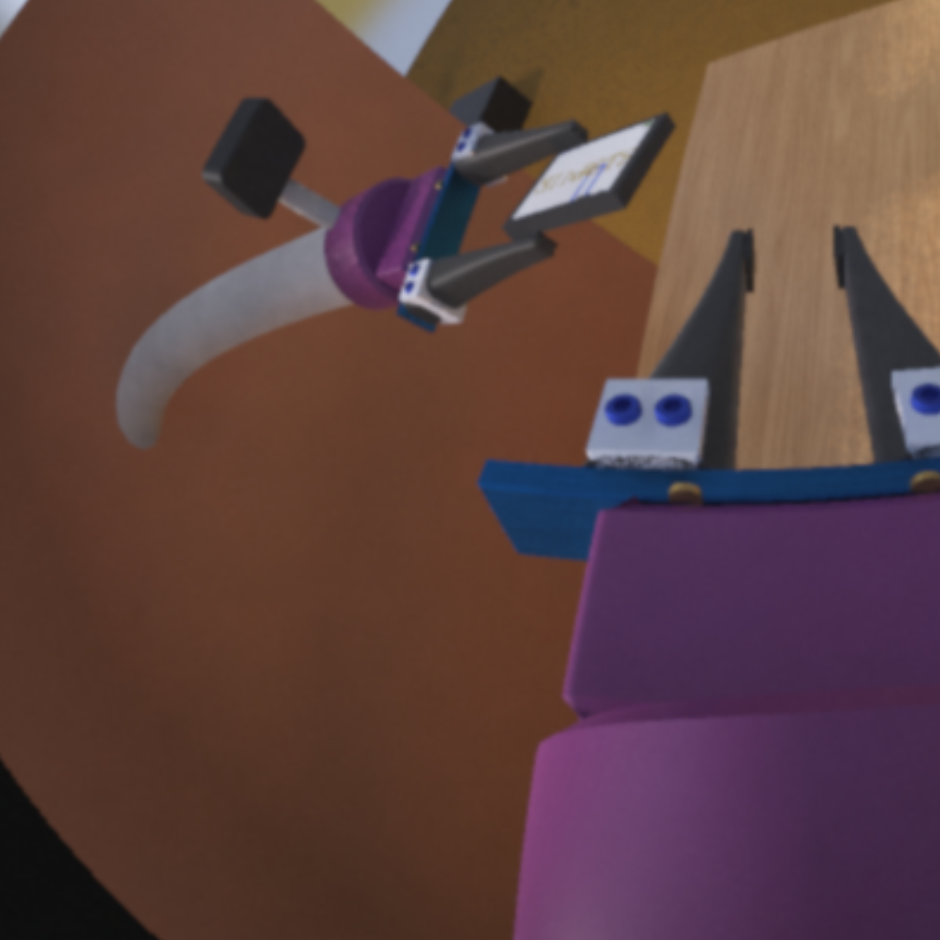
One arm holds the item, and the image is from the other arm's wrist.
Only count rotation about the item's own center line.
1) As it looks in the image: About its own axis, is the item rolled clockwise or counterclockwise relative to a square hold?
clockwise

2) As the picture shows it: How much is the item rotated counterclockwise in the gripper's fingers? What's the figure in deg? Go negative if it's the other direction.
-18

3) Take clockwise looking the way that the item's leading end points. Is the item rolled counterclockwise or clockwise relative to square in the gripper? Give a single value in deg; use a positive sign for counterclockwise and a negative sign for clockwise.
18
